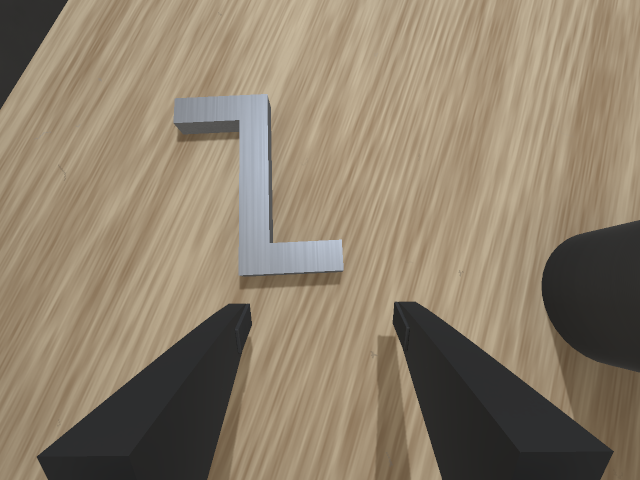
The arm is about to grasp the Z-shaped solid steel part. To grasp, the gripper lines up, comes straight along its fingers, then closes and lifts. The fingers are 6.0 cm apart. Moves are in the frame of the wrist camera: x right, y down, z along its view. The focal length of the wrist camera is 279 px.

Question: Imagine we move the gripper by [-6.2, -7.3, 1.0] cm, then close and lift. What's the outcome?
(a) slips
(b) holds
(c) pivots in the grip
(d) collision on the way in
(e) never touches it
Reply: e
